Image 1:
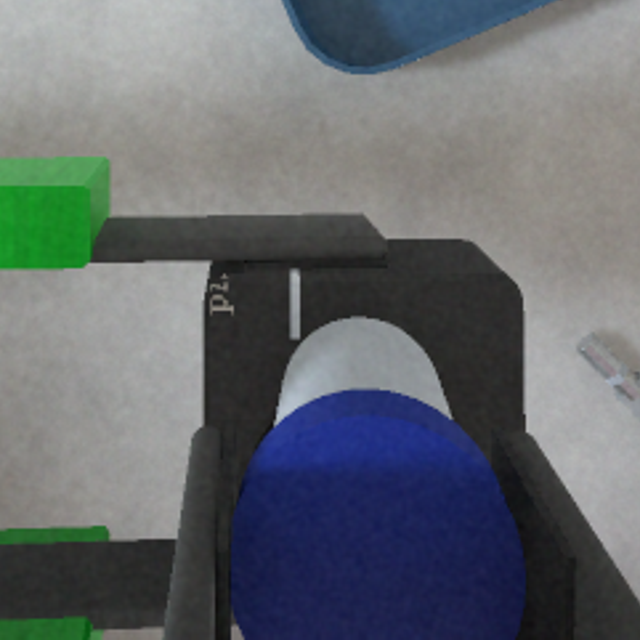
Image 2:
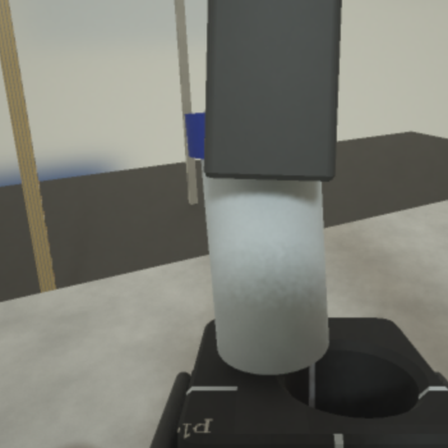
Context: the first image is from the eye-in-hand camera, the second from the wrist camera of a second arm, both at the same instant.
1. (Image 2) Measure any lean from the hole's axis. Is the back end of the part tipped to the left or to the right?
left
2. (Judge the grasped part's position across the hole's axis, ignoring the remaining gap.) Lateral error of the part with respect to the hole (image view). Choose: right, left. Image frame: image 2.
Left
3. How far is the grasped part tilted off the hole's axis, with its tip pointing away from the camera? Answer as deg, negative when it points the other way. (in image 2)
5.8
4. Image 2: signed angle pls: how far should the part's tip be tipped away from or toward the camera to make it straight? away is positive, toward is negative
-5.8°
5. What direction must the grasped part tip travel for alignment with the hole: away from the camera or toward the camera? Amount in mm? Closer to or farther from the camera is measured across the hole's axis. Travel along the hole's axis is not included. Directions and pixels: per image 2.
1.6 mm toward
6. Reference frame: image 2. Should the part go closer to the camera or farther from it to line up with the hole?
Closer
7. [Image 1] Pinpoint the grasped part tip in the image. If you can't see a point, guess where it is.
(361, 397)
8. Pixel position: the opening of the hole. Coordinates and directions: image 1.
(335, 489)
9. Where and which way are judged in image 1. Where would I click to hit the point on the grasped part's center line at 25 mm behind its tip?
(365, 456)
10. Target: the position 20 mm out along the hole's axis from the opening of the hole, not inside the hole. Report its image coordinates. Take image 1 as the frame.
(347, 556)
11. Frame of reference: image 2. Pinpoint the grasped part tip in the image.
(273, 344)
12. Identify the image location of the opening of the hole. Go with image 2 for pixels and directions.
(349, 372)
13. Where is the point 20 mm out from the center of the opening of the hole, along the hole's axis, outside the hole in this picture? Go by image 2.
(350, 286)
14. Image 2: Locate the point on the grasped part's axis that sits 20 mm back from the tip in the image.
(267, 264)
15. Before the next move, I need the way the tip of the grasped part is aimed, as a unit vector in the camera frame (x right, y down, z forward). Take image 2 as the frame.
[0.07, 0.99, 0.14]
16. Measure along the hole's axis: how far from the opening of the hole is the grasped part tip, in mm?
4.7 mm
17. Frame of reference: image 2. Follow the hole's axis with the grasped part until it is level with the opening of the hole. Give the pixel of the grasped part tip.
(273, 363)
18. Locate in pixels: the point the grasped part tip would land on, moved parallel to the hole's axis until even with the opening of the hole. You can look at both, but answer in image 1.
(357, 386)
